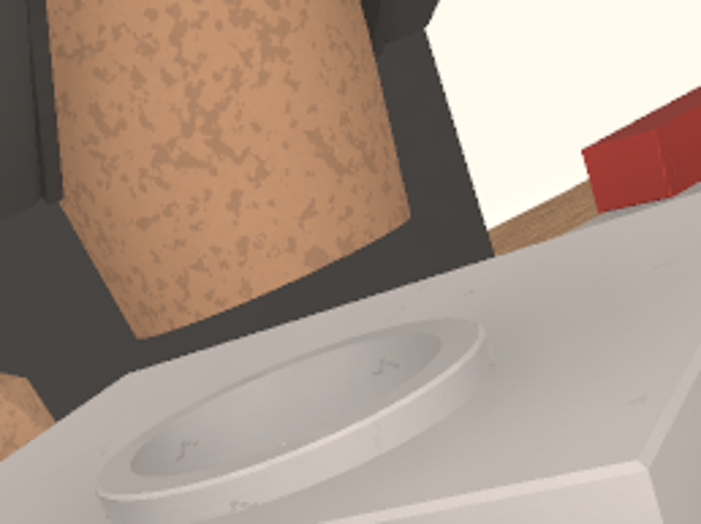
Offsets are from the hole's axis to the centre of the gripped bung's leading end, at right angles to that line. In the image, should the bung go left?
Yes
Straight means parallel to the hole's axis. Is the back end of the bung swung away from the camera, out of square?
Yes
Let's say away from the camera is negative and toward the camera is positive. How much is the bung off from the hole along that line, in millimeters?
-3.1 mm
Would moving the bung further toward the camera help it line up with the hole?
Yes
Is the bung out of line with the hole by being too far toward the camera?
No
